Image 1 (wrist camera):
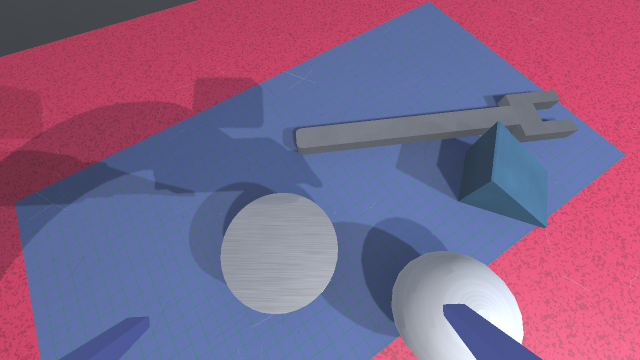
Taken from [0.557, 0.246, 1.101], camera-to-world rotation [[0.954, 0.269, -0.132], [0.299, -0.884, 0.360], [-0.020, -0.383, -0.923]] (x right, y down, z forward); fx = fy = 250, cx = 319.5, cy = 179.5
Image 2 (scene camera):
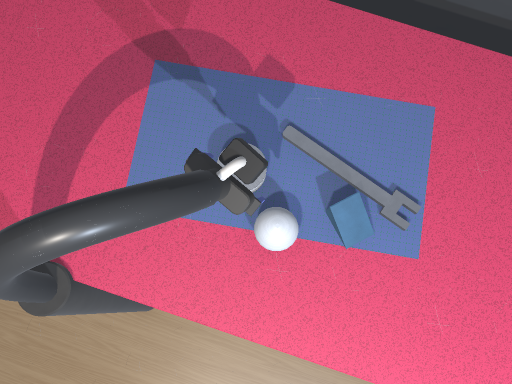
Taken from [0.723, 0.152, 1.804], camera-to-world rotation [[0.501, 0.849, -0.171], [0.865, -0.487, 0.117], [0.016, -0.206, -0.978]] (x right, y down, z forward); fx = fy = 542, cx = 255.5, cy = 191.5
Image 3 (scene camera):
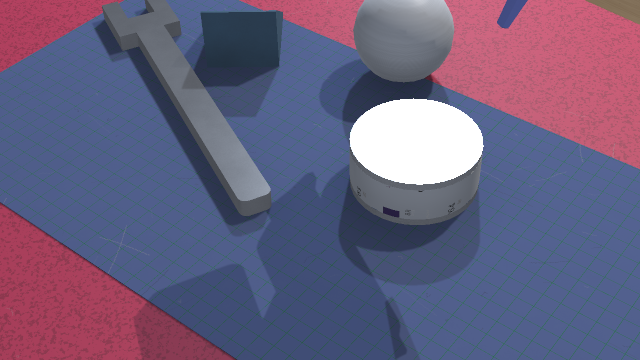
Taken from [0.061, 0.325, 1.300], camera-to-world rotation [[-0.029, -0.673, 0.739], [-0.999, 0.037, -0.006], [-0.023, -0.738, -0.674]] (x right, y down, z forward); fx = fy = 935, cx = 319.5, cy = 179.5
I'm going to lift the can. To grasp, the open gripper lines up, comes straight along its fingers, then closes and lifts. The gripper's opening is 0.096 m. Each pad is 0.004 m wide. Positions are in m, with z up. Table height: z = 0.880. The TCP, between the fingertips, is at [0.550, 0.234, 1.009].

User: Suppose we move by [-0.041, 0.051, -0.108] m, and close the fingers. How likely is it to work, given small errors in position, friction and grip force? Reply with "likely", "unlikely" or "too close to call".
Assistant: too close to call
